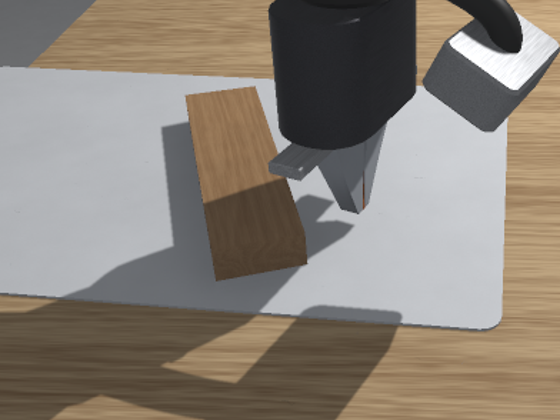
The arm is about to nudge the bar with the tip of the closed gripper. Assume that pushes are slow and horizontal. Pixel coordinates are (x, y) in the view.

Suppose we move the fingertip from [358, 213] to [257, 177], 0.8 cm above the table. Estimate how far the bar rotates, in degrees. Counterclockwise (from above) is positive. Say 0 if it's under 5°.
-14
